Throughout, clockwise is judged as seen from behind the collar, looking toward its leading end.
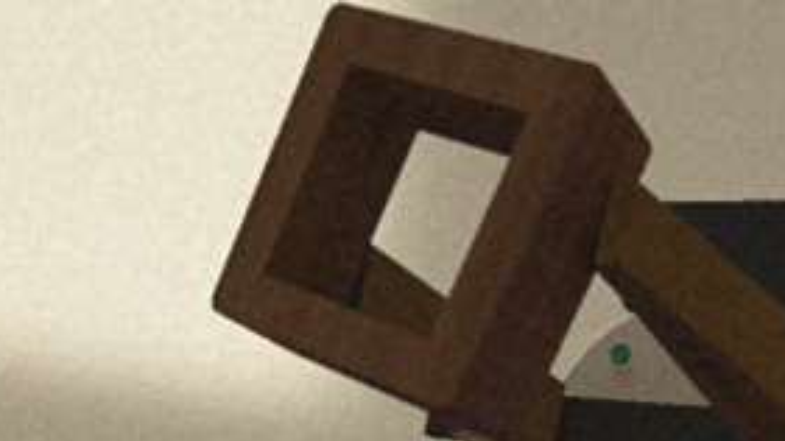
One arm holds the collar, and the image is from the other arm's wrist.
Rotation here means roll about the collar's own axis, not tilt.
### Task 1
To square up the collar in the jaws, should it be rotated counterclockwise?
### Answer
no
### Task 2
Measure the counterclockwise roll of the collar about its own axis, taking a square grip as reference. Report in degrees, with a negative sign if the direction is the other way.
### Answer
15.8
